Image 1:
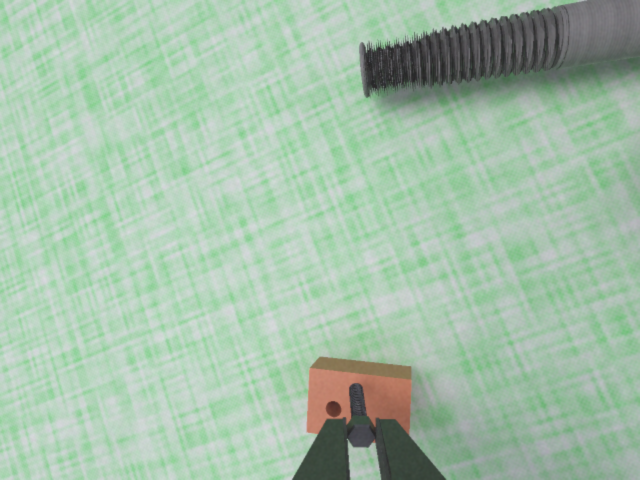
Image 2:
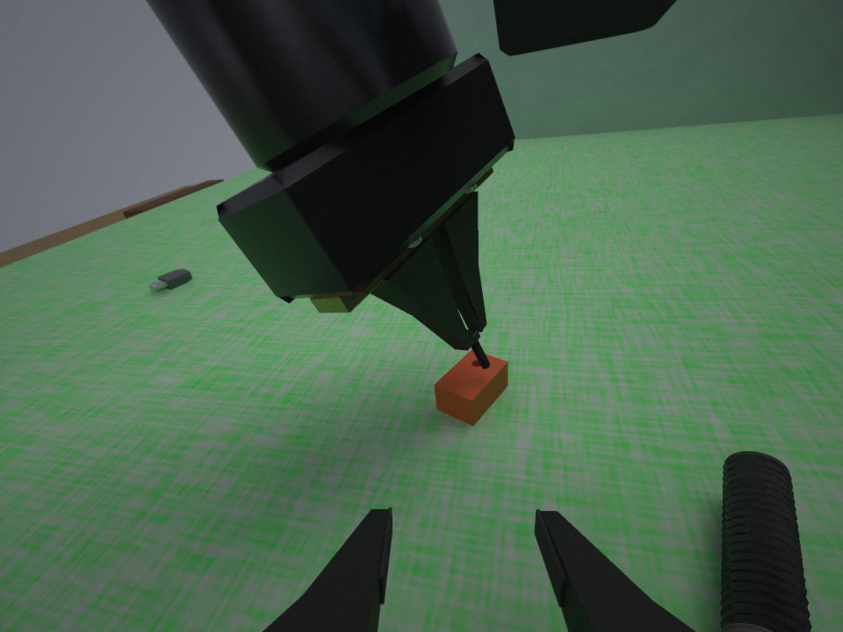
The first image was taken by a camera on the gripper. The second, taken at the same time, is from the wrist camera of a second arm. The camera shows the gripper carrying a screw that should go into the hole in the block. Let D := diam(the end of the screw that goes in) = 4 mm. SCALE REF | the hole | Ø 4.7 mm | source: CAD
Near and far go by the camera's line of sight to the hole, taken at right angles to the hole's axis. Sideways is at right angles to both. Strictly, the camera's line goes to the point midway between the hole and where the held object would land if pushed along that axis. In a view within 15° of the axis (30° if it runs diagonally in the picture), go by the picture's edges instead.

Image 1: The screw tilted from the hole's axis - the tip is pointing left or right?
left

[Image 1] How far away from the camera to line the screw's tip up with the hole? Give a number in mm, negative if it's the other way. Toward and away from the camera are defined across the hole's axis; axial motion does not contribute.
10.9

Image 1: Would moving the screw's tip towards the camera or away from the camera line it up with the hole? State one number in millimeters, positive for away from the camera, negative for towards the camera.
10.9

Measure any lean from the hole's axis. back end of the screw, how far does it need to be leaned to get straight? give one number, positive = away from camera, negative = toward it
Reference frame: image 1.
-11°

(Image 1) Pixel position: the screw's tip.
(355, 388)

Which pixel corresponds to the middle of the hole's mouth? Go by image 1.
(333, 409)

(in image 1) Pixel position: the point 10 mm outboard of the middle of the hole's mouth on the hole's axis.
(326, 423)

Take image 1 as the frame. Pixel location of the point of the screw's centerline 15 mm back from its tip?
(360, 427)

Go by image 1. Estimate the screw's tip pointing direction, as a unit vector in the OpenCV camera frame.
[0.02, -0.24, 0.97]

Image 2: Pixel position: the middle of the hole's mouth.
(477, 363)

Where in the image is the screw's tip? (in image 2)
(486, 366)

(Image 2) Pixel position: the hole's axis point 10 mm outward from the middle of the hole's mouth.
(476, 345)

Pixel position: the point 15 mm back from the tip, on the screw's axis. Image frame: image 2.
(472, 338)

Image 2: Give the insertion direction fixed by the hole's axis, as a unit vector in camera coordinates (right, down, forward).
[0.11, 0.85, 0.52]

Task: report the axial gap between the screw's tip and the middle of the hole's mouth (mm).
6.7 mm

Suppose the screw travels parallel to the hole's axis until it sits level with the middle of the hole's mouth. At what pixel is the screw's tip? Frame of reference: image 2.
(486, 378)

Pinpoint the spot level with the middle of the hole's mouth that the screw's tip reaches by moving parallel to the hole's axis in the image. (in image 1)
(358, 381)
